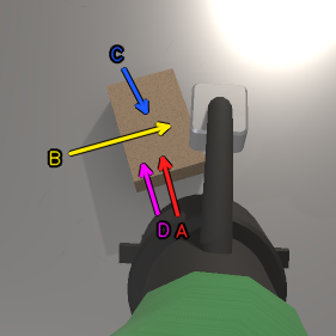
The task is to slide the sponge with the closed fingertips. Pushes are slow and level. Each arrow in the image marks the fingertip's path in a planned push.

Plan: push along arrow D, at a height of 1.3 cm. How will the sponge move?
It slides, and turns clockwise by about 10° (seen from above).
